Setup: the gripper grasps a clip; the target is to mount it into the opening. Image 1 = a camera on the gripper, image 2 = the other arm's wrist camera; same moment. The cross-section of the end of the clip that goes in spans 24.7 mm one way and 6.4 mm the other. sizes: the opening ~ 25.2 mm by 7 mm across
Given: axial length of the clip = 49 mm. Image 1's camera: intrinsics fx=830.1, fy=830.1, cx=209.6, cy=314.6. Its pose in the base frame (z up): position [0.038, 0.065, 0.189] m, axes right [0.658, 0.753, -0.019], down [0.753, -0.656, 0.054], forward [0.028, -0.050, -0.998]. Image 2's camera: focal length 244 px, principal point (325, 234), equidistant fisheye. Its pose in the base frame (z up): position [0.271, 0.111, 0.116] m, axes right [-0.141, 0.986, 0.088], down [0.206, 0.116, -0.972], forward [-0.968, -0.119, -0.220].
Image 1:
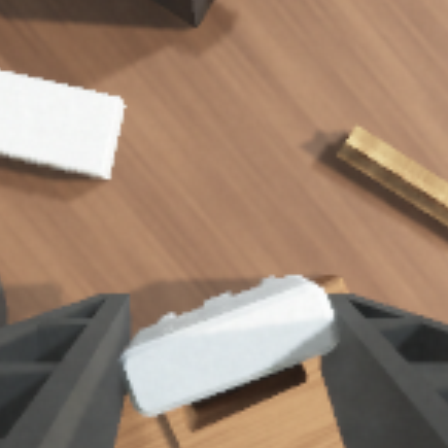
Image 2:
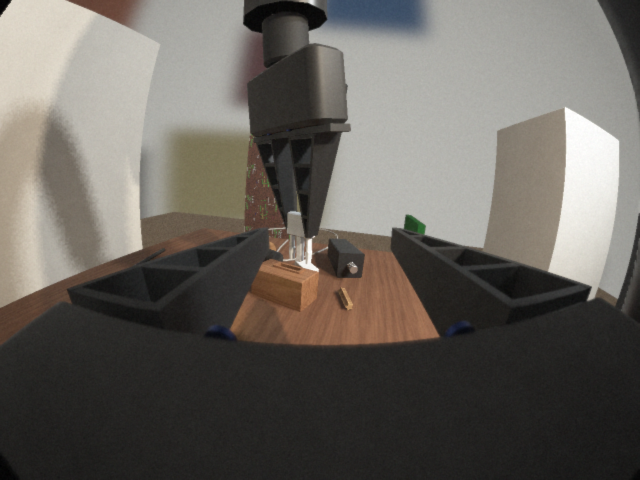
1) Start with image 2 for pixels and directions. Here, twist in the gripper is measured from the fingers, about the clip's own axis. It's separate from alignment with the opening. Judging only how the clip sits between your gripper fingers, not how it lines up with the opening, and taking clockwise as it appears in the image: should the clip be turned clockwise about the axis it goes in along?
Yes
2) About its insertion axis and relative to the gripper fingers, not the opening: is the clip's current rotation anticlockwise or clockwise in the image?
anticlockwise
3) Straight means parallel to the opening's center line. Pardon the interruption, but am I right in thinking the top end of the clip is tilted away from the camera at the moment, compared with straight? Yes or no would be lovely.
No
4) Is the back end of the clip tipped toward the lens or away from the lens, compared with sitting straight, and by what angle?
Toward the lens, 3°
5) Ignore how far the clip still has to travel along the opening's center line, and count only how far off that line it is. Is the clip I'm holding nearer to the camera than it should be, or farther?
It's farther than it should be.
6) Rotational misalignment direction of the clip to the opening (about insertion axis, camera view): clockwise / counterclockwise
clockwise
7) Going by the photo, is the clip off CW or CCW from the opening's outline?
It's off 4° CW.
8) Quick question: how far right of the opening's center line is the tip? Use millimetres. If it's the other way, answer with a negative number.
10.4
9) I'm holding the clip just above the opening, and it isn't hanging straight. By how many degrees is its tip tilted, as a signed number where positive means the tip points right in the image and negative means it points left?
2°
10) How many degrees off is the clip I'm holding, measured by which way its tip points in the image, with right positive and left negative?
2°
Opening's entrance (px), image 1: (242, 391)
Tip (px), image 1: (222, 312)
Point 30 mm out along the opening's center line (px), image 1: (245, 419)
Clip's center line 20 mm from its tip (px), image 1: (224, 325)
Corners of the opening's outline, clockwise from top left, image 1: (174, 401), (295, 347), (310, 380), (189, 434)
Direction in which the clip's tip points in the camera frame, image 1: [0.00, -0.11, 0.99]
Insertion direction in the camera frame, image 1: [0.02, -0.05, 1.00]
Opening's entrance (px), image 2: (289, 266)
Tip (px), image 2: (299, 260)
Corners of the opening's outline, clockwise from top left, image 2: (276, 264), (280, 262), (302, 268), (298, 270)
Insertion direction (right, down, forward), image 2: [-0.09, 0.97, 0.22]
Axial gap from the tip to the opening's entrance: 2.6 mm
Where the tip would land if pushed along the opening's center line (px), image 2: (299, 263)
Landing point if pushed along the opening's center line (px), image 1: (222, 311)
